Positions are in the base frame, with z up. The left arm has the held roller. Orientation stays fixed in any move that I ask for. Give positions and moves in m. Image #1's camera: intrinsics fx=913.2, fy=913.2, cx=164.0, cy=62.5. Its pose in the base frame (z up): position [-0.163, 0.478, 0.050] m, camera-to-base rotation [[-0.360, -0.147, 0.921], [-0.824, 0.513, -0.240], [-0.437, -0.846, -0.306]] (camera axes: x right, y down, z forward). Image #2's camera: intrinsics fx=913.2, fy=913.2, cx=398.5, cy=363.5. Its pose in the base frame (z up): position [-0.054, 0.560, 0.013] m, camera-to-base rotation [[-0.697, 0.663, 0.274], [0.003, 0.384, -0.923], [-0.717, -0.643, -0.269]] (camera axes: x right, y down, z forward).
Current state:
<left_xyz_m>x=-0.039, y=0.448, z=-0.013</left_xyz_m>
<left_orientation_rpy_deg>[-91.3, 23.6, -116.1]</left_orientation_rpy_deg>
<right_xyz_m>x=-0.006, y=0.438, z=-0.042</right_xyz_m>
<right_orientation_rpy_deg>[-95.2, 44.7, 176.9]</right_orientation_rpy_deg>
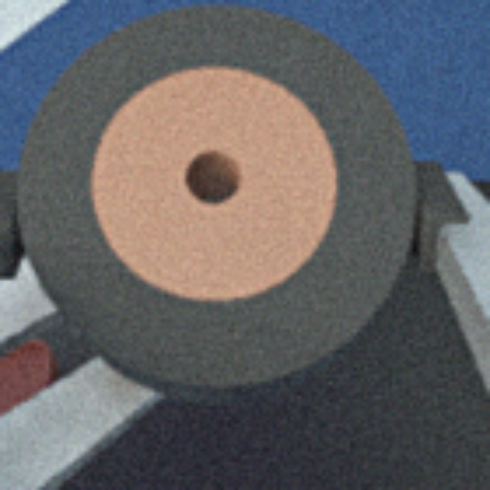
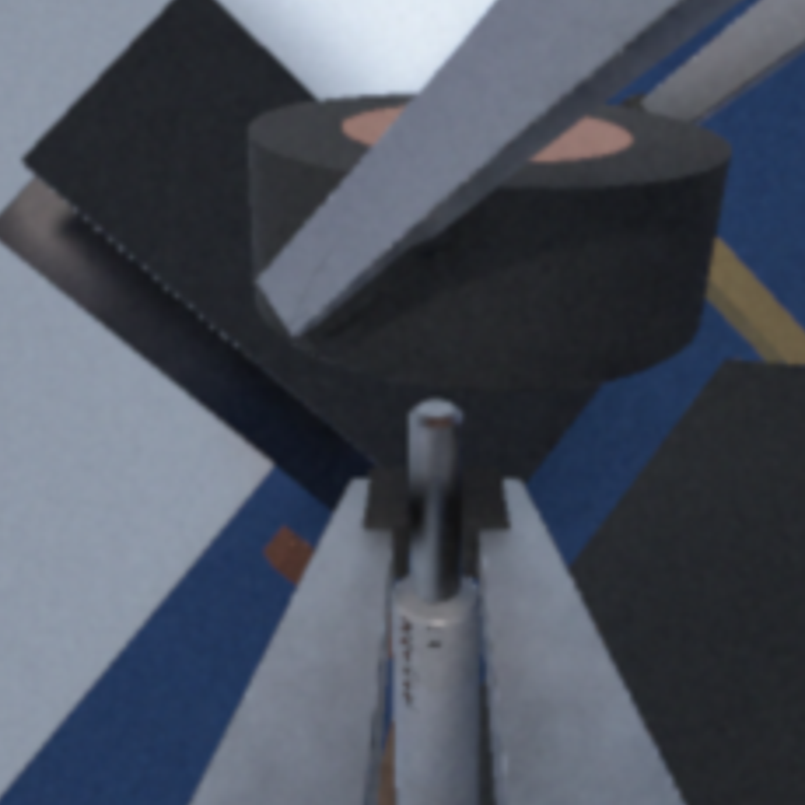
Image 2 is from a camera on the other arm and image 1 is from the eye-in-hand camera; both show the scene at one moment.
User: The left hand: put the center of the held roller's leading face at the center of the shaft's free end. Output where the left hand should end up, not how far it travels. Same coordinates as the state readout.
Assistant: x=-0.023, y=0.445, z=-0.022

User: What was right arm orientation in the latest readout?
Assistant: [-95.2, 44.7, 176.9]
